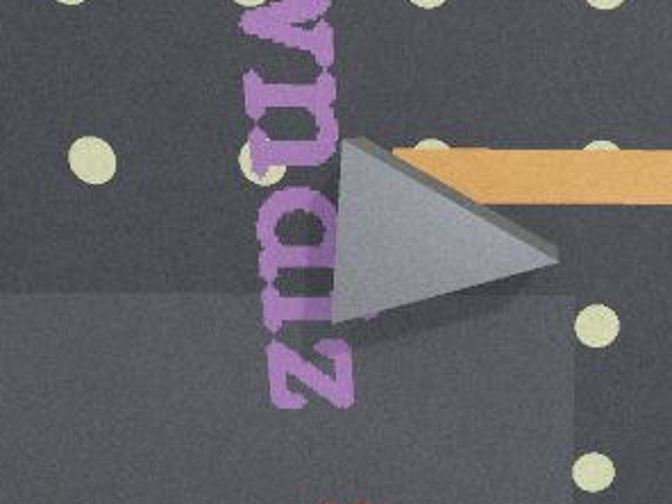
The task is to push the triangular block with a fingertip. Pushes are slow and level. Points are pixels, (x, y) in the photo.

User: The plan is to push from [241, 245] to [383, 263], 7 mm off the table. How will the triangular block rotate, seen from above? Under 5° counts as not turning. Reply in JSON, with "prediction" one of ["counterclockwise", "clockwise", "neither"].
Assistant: {"prediction": "counterclockwise"}
